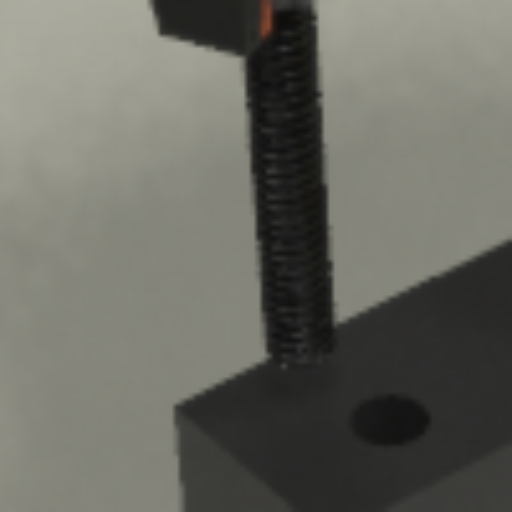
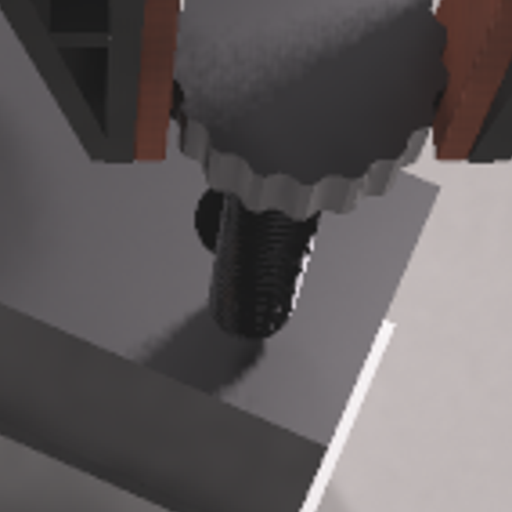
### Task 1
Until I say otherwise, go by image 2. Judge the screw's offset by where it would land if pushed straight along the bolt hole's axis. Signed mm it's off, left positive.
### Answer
-2.6 mm

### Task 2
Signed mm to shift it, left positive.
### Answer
2.6 mm

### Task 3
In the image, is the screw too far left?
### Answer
No

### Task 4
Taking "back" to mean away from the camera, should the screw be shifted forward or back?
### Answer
back
